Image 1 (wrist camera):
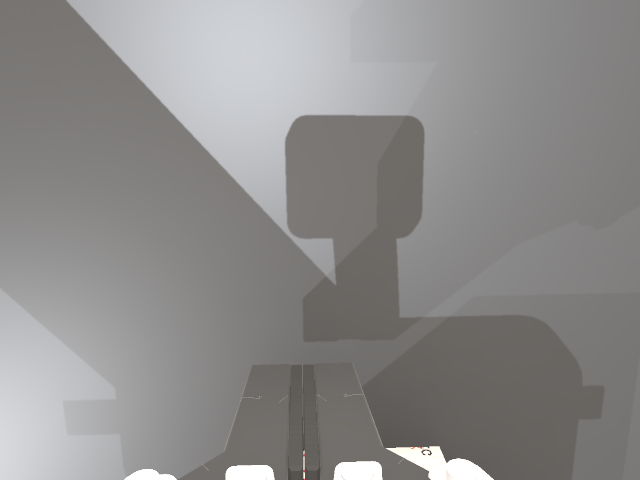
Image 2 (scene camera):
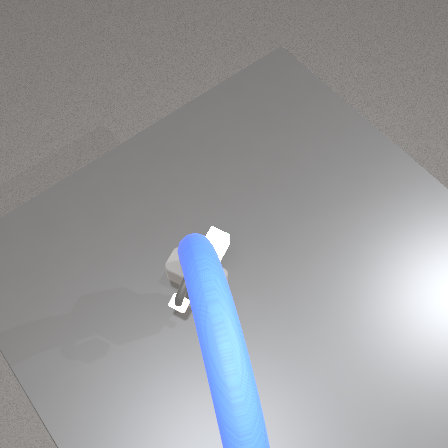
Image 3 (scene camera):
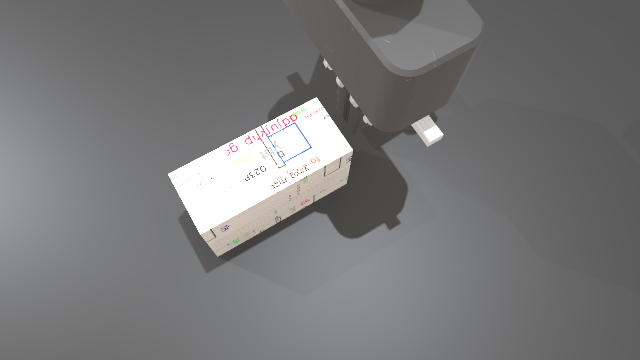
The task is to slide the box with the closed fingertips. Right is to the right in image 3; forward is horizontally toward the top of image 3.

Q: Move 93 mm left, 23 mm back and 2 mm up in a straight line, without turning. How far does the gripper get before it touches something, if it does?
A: About 18 mm
